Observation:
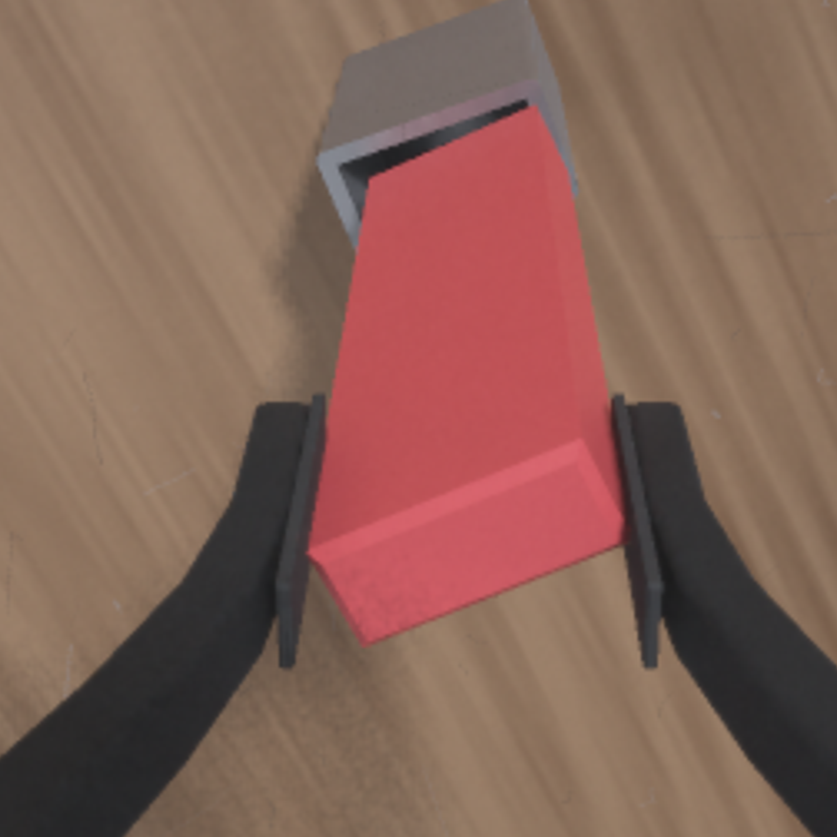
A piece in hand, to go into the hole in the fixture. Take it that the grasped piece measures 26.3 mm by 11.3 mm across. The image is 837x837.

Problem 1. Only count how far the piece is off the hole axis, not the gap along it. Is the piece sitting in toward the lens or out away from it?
in
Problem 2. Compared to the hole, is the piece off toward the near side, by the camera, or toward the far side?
Toward the near side, 2.0 mm.
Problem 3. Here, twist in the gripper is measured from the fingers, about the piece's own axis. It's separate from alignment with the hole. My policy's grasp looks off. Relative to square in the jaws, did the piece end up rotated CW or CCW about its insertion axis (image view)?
CCW
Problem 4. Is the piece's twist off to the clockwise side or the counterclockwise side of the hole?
counterclockwise
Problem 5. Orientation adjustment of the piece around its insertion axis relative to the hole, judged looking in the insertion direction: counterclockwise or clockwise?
clockwise
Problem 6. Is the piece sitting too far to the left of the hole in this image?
No
